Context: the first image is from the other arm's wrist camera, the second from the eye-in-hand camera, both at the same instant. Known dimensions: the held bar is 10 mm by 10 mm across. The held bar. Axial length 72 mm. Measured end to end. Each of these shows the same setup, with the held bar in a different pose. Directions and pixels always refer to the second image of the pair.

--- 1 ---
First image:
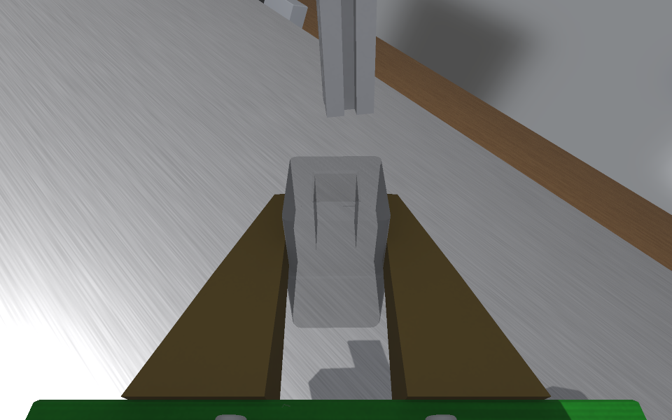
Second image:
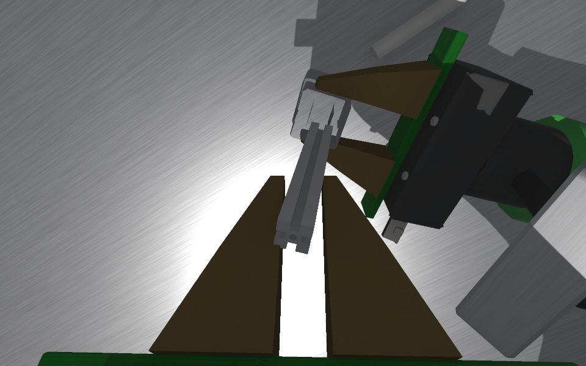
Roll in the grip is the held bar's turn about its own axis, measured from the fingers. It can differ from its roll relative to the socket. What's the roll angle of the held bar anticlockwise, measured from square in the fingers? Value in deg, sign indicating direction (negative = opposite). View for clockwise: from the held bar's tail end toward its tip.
-9.5
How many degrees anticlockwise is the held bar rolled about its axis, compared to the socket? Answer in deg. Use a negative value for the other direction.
6.0
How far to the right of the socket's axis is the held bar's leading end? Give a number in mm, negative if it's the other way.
1.2
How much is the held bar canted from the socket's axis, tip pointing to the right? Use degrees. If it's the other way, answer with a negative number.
2.9
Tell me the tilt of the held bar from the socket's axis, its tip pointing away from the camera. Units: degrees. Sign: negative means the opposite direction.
-1.9
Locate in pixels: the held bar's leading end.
(320,133)
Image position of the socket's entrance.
(319,121)
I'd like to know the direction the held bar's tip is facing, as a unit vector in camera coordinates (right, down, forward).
[0.18, -0.52, 0.83]

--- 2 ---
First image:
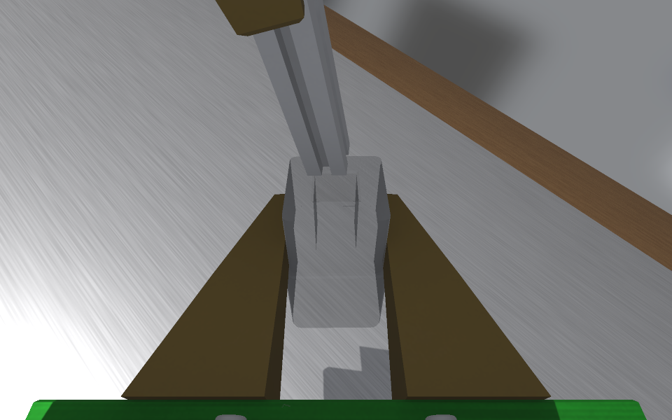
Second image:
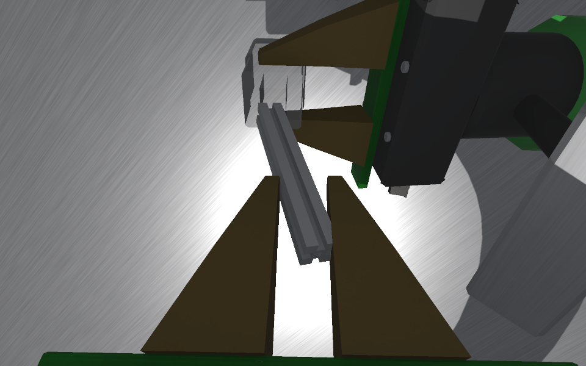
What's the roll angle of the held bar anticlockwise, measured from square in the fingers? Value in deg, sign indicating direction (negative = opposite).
-11.5
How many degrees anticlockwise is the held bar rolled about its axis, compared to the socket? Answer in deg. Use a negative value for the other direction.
-7.5
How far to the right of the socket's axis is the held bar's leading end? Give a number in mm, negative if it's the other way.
-1.0
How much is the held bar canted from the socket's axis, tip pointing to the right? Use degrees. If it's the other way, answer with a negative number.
-17.7
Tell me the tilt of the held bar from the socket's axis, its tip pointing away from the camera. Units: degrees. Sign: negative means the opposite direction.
-6.1
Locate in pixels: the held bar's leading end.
(268,112)
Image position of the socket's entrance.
(272,101)
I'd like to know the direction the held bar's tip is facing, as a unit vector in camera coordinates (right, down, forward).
[-0.26, -0.72, 0.65]

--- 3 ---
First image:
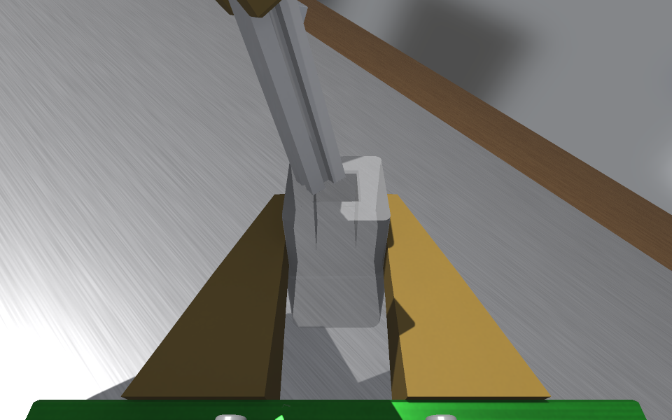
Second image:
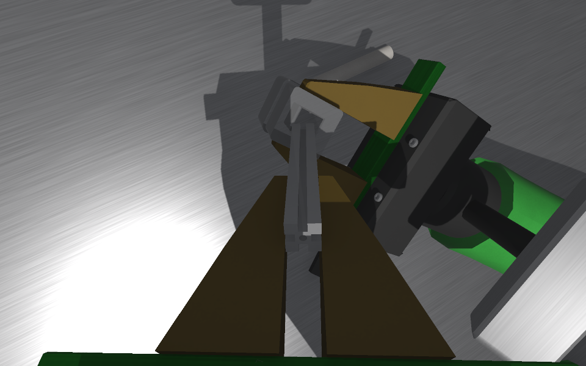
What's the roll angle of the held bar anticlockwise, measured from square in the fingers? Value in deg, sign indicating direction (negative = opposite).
1.8
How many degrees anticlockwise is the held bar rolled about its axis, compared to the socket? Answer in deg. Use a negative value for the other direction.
31.6
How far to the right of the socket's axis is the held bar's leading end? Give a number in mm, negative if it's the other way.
-2.1
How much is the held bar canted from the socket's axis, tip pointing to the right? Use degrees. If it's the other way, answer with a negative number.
12.2
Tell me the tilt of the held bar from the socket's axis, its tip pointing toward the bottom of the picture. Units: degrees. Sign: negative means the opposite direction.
-9.3
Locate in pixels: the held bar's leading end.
(303,133)
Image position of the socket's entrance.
(307,125)
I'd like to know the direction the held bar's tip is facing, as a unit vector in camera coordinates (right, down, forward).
[0.03, -0.53, 0.85]

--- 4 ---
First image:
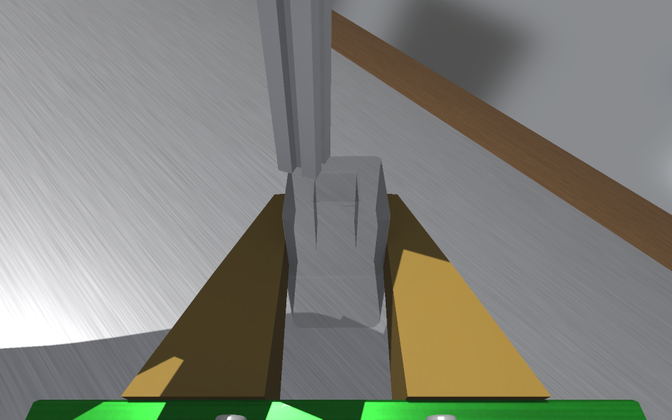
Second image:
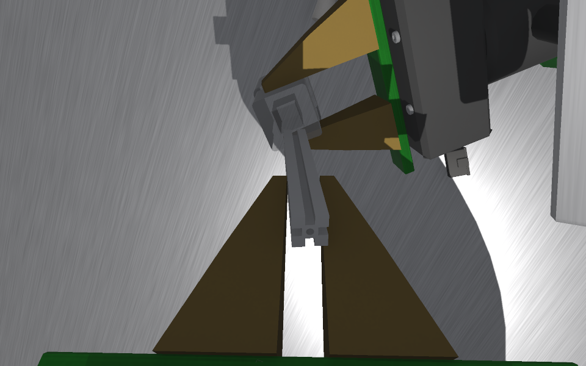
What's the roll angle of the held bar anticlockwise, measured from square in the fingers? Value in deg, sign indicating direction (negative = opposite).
0.2
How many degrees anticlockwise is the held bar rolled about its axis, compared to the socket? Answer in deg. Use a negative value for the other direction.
-20.0
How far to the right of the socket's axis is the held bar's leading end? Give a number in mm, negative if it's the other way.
3.0
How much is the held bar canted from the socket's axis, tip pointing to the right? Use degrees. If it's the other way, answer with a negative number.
-2.5
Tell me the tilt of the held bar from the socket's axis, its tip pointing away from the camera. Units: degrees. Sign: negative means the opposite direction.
2.1
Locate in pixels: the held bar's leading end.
(294,139)
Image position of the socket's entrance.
(287,119)
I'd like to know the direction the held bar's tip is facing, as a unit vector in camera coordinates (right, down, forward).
[-0.05, -0.47, 0.88]
